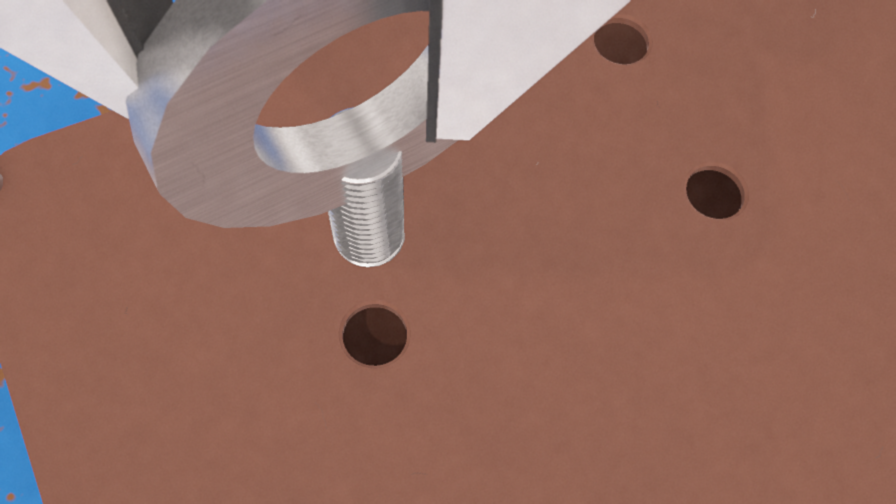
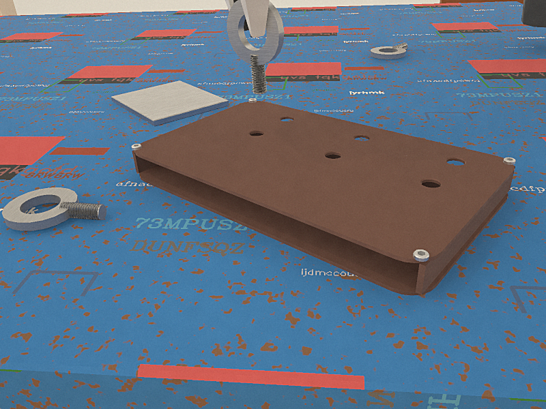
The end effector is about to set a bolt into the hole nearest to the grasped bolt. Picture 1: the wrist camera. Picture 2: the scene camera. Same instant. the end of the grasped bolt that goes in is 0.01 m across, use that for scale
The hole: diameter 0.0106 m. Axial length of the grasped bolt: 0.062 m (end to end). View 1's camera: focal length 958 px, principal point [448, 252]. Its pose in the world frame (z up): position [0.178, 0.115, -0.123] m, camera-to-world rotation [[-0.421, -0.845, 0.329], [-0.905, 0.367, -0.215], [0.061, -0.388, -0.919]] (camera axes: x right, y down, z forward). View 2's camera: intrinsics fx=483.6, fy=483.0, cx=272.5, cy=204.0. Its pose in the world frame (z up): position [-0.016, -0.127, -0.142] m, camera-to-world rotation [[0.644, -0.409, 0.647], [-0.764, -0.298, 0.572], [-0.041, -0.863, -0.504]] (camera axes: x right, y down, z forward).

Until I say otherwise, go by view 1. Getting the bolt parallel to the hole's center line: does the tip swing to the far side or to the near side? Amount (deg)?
near side, 1.1°
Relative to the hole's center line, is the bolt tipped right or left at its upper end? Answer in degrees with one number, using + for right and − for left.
-1.5
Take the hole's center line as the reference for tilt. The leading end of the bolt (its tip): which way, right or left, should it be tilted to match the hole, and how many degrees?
Left, 1.5°
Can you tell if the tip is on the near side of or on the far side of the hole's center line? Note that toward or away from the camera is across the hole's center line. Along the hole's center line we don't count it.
far side
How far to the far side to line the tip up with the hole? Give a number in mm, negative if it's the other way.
-5
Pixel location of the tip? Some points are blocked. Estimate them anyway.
[368, 235]
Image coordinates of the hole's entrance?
[374, 333]
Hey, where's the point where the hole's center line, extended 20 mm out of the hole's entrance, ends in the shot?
[373, 290]
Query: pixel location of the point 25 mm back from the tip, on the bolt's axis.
[360, 150]
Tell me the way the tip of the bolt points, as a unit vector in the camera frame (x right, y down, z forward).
[-0.04, 0.37, 0.93]
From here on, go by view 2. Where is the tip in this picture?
[260, 92]
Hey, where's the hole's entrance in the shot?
[256, 132]
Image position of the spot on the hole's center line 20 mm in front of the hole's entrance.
[255, 106]
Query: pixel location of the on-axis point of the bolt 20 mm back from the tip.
[257, 63]
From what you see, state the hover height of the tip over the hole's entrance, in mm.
29 mm
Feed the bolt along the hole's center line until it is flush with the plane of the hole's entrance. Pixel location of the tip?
[262, 131]
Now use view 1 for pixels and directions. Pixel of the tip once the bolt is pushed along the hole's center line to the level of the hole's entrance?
[371, 305]
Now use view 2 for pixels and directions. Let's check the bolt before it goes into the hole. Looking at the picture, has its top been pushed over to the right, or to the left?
Left
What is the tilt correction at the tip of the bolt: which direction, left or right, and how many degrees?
Left, 1.7°
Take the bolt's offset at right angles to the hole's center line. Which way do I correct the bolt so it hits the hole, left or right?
left
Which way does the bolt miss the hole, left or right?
right
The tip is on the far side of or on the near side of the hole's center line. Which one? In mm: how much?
far side, 2 mm
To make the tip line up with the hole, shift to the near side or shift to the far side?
near side
